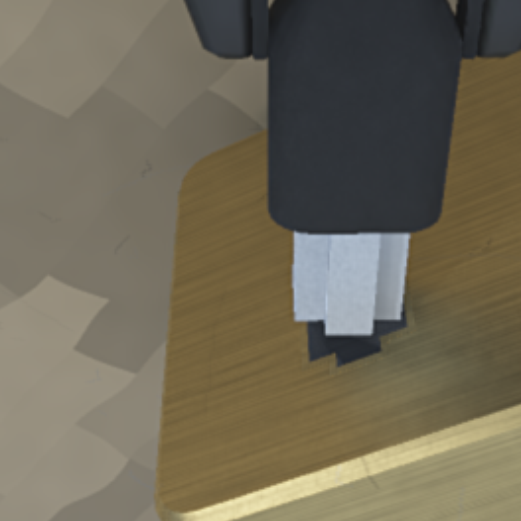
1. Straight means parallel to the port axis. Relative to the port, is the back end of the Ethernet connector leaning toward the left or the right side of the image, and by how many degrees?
Toward the right side, 26.2 degrees
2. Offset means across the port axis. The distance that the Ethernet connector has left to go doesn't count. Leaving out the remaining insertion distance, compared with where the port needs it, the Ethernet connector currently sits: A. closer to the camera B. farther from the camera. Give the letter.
B
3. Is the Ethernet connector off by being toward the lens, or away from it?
Away from the lens, 0.9 mm.
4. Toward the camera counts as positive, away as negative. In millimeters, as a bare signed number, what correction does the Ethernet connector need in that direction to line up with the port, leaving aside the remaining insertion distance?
0.9
